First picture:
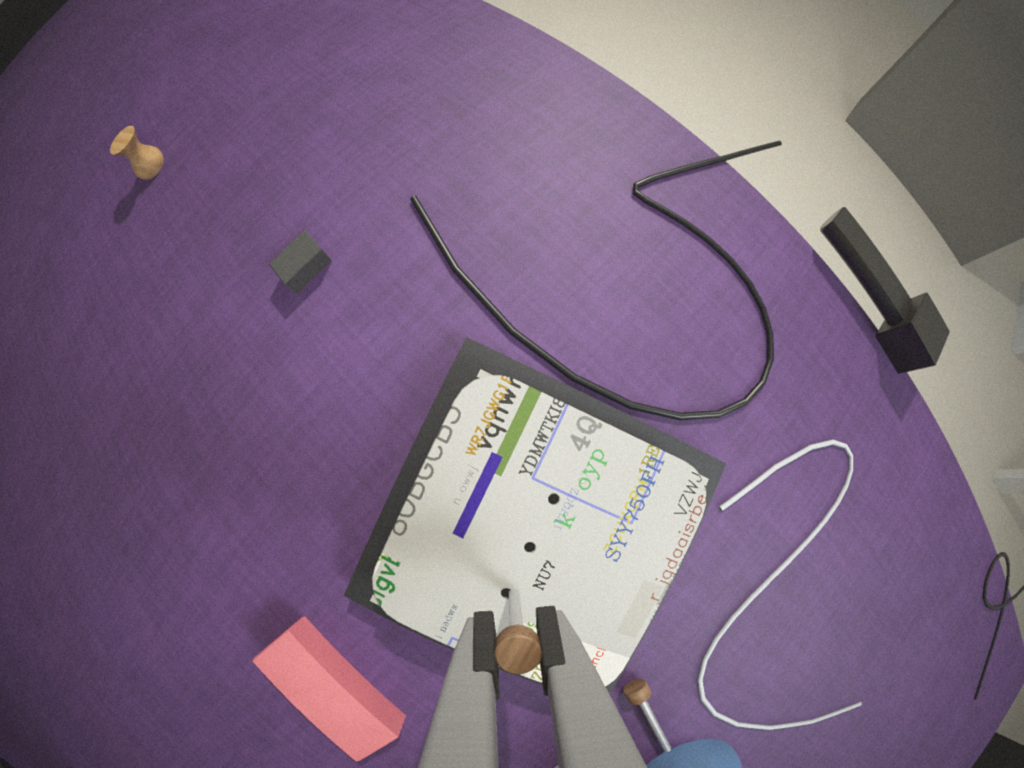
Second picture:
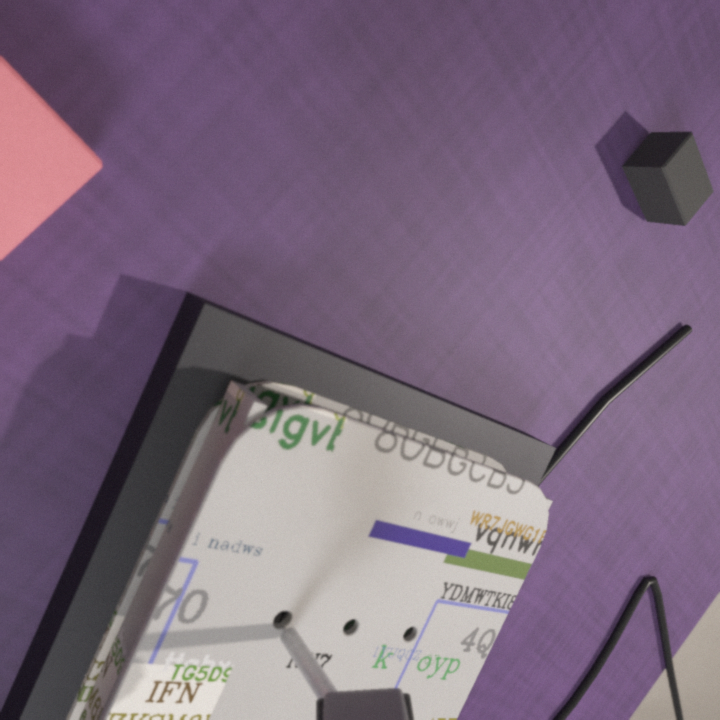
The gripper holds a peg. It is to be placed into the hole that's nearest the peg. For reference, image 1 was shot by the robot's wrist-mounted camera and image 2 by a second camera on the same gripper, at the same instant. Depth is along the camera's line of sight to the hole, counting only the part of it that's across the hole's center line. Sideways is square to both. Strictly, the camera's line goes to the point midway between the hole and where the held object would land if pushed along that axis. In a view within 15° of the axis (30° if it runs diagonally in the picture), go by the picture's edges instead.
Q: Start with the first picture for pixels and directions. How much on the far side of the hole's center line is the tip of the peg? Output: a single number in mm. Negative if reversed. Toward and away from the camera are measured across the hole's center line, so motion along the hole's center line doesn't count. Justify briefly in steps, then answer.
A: The first picture: tip at (514, 593), hole at (506, 593)
The second picture: tip at (287, 634), hole at (282, 619)
Let g be the gap along the axis, d the offset away from the first picture's camera, and s the offset to the right in the first picture
s ≈ 3.1 mm
In the first picture it looks 0.0 mm out along the axis: 0.33 g + 0.94 d - 0.03 s = 0.0
In the second picture it looks 3.3 mm out along the axis: 0.7 g - 0.28 d + 0.66 s = 3.3
Solving: g = 1.6 mm, d = -0.5 mm
Answer: -0.5
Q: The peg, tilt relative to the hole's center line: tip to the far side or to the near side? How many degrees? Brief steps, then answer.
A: If it were straight, the peg would be seen about 19° from end-on
It's seen about 19° from end-on
Its tail end leans 19 - 19 = 0°
Answer: 0°
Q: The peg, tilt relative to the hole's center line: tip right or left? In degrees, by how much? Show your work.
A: Tip at (514, 593)
50 mm back along its center line: (517, 651)
If it were straight, that would be at (519, 652)
The difference has a component of 1.8 px left
At about 3.76 px/mm, that's 1.8 / 3.76 = 0.5 mm
Its tail end leans asin(0.5 / 50) = 1° that way, so its tip points right
Answer: 1° right
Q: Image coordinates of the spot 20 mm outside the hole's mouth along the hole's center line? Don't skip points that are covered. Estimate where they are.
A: (506, 612)
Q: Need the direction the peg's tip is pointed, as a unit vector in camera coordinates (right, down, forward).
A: [-0.02, 0.13, 0.99]
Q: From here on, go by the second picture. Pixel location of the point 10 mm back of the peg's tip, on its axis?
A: (306, 662)
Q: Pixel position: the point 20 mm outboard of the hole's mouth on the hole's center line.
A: (321, 679)
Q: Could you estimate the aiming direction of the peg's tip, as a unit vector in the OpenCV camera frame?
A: [-0.50, -0.26, 0.83]
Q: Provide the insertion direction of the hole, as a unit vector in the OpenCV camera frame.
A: [-0.49, -0.27, 0.83]
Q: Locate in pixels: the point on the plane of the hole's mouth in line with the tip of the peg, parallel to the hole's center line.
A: (285, 629)
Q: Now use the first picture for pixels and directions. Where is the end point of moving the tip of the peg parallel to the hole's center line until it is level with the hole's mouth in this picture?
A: (514, 592)
